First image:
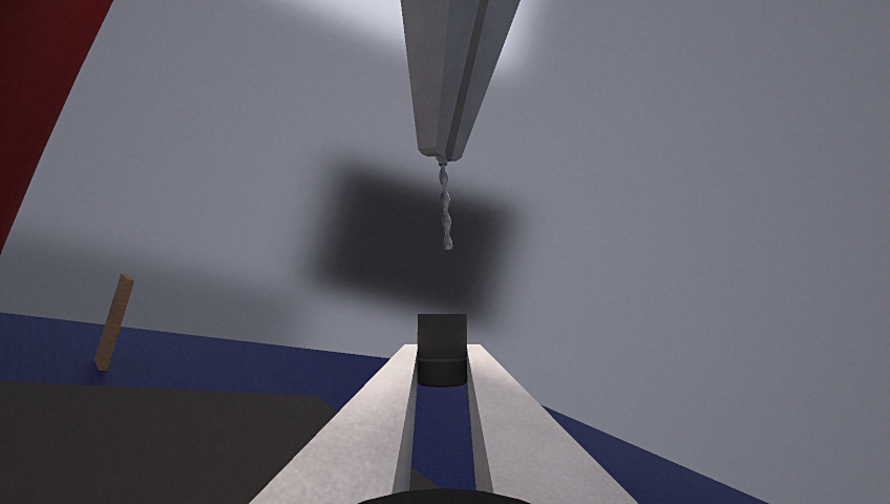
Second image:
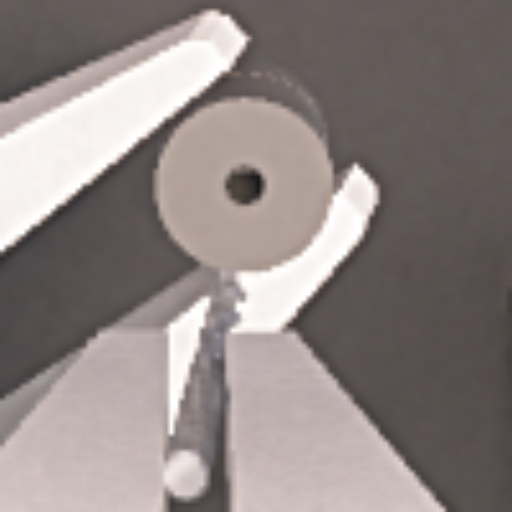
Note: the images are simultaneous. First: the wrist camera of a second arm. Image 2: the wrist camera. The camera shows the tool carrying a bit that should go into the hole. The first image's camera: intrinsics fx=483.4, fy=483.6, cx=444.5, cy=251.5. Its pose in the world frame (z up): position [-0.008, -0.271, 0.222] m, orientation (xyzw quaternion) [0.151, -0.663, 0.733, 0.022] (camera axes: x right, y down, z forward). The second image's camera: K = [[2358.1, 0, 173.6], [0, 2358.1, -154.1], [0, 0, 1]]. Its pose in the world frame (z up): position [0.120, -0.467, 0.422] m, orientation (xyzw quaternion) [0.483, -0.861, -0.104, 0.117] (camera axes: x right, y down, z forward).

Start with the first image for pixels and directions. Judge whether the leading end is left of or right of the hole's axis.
right

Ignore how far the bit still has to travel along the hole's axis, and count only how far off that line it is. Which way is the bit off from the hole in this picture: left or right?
right

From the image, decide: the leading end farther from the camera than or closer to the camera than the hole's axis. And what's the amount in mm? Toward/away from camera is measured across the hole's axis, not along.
3.3 mm closer

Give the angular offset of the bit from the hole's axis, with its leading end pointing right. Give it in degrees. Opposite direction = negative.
3

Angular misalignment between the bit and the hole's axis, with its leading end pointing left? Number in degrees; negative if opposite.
-3

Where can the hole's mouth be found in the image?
(442, 314)

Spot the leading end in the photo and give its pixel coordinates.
(448, 249)

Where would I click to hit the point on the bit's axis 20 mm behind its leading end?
(444, 193)

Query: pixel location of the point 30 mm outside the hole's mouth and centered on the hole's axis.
(441, 230)

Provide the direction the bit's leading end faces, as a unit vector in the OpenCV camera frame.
[0.06, 0.99, -0.11]

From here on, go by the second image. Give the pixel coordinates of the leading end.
(232, 285)

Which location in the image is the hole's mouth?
(244, 186)

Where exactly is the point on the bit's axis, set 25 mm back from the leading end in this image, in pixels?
(214, 358)

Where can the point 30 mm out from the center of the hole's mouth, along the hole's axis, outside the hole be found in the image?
(244, 263)

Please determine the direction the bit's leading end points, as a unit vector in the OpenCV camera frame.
[0.08, -0.04, 1.00]

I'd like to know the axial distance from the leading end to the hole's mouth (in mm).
22.5

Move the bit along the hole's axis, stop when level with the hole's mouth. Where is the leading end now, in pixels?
(234, 225)

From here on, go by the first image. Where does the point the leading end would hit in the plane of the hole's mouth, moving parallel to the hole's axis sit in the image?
(448, 314)

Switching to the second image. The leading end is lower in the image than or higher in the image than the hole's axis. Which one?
lower

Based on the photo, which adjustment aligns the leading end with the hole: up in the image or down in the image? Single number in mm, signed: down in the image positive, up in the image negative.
-3.8
